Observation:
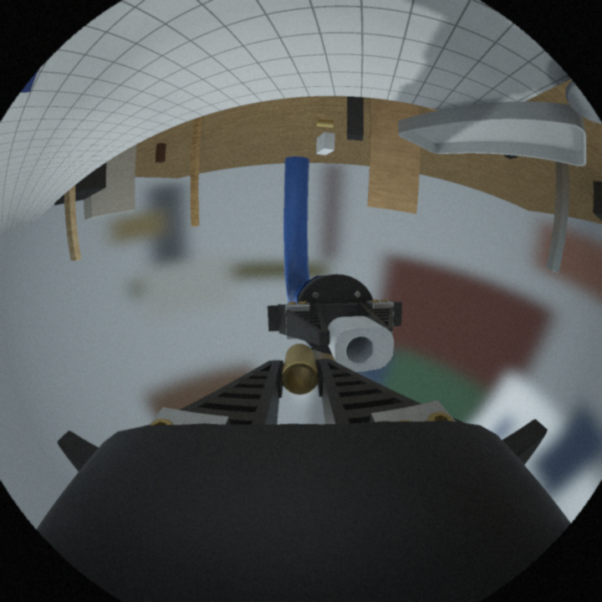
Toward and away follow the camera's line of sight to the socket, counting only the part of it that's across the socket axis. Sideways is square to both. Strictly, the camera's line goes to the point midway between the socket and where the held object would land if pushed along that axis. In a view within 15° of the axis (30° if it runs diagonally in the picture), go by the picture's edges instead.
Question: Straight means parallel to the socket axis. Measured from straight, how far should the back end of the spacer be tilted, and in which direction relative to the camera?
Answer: 2°, away from the camera

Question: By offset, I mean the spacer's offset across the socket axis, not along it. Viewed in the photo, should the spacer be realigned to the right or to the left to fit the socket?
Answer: Right

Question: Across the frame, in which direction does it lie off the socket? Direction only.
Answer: left

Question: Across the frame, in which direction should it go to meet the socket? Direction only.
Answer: right
